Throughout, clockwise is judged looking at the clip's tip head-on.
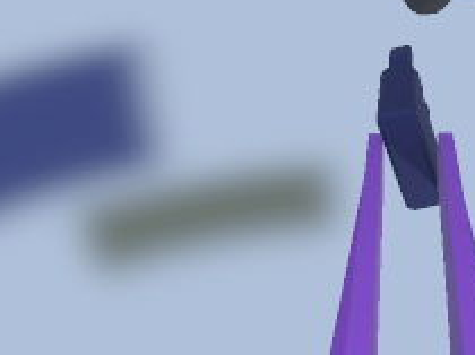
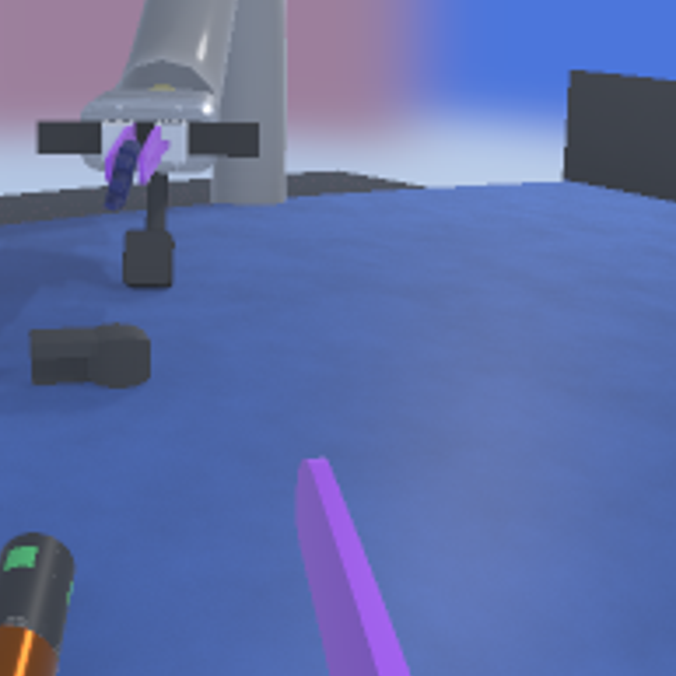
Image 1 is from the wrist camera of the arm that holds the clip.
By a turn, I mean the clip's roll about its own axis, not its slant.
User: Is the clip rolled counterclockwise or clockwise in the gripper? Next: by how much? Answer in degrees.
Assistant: 15.0° clockwise
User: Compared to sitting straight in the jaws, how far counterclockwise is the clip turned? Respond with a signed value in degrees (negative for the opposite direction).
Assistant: -15.0
